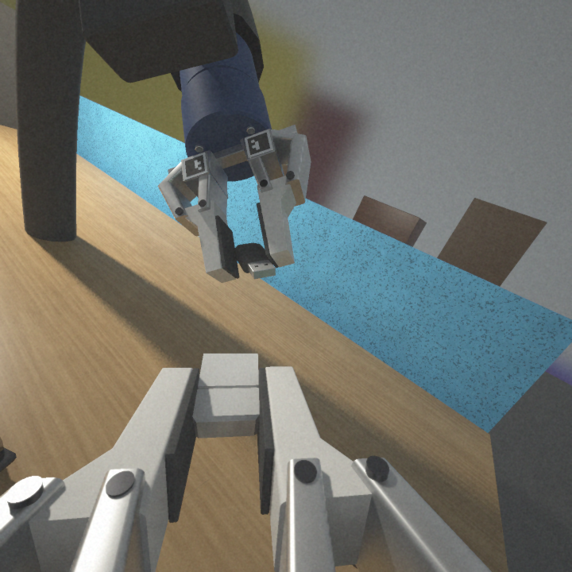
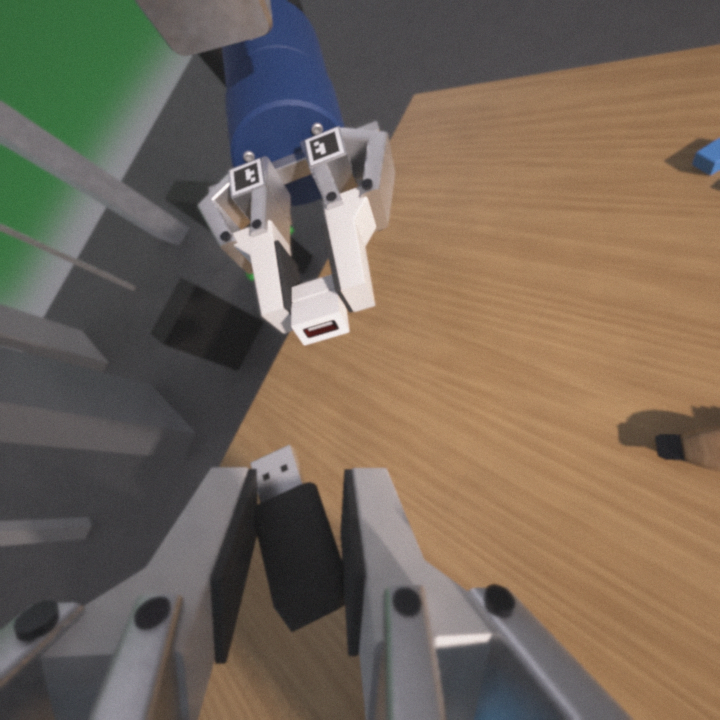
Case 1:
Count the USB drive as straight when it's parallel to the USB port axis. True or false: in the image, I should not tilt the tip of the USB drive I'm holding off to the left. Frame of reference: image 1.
False
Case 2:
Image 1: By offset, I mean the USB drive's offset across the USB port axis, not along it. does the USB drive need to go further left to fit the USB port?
yes
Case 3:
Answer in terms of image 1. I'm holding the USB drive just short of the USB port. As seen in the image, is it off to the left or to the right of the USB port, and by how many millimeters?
To the right, 14.4 mm
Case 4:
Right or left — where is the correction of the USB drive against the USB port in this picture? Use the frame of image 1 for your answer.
Left
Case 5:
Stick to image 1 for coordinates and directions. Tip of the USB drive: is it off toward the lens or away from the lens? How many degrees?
Toward the lens, 10°
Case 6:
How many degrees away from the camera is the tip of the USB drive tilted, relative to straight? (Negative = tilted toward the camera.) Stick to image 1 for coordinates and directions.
-10°
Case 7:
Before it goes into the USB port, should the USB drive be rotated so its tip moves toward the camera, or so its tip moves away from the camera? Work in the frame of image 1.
It should be rotated so its tip moves away from the camera.
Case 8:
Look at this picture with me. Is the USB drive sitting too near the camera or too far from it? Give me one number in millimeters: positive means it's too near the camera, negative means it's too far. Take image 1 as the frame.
+6.4 mm
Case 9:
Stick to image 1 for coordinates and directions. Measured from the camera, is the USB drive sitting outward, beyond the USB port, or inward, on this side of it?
Inward
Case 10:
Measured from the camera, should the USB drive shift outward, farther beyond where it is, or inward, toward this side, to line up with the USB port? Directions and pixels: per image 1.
Outward
